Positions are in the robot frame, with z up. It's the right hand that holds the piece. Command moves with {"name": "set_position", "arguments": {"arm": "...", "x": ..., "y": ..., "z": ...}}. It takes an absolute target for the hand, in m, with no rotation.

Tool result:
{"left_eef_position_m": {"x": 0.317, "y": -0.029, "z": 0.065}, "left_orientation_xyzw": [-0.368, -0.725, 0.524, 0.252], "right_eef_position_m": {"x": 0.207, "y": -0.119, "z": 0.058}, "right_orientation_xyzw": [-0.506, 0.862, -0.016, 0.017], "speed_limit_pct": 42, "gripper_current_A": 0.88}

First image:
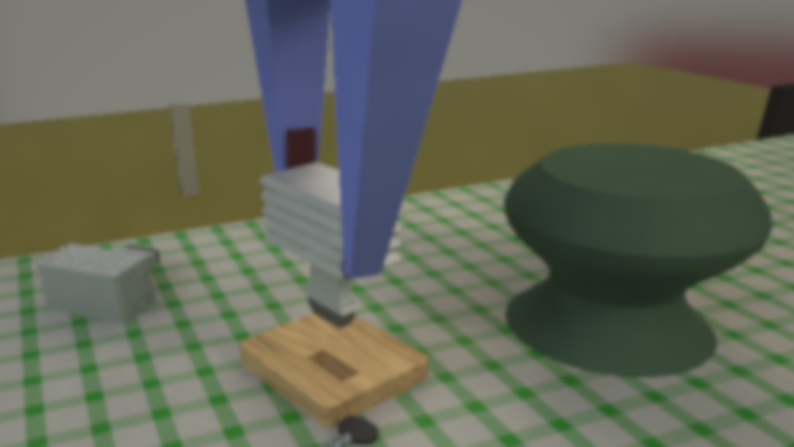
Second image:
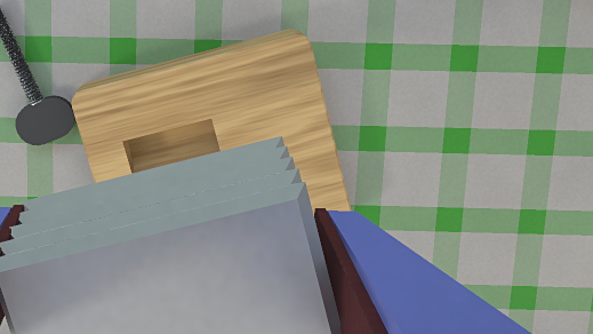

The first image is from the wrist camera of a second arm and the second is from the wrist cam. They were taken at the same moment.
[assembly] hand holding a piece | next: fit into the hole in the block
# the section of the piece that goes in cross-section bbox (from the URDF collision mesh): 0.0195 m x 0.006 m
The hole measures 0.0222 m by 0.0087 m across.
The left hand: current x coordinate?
0.317
